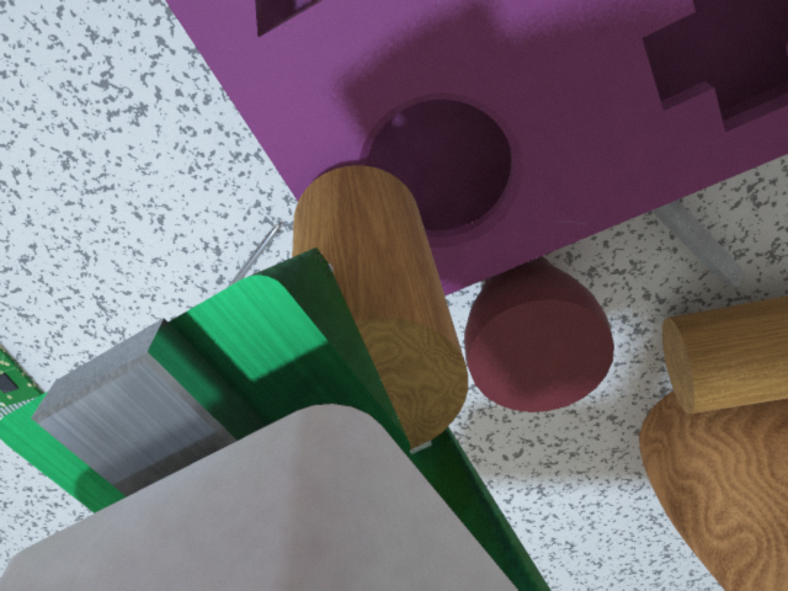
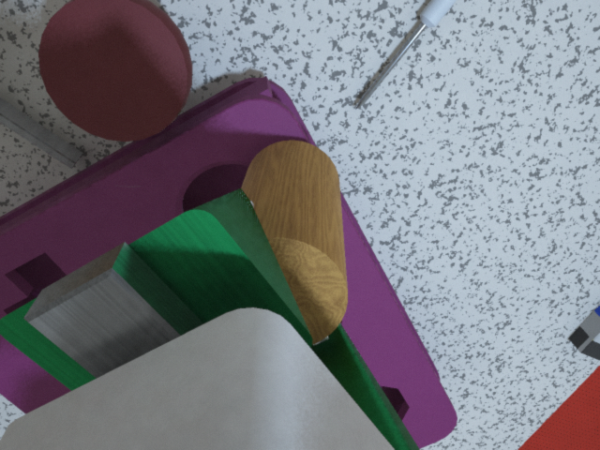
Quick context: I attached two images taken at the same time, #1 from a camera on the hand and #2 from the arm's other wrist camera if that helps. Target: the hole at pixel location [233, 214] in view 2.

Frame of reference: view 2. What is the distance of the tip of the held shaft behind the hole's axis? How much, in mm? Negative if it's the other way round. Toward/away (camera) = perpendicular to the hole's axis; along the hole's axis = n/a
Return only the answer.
-12
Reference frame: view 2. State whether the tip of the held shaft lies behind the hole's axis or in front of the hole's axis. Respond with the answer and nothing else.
In front
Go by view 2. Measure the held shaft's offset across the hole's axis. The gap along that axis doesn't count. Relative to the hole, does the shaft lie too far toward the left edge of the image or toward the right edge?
It lies too far toward the right edge.
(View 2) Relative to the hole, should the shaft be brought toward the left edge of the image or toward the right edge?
It should be brought toward the left edge.
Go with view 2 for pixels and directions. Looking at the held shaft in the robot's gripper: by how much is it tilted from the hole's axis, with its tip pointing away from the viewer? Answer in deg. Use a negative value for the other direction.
0
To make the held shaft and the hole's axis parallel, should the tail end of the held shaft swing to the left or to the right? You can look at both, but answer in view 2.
Right
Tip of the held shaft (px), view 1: (357, 224)
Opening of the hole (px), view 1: (440, 175)
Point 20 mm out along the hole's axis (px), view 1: (443, 212)
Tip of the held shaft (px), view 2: (292, 185)
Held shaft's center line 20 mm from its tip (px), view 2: (288, 212)
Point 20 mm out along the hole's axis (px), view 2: (231, 244)
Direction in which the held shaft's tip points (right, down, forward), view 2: [0.03, -0.48, 0.87]
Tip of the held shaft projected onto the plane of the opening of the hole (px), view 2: (291, 181)
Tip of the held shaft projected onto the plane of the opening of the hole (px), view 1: (357, 218)
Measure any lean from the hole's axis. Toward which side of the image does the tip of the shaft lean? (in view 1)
Left
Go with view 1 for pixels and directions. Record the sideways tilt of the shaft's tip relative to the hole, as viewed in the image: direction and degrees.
Left, 7°
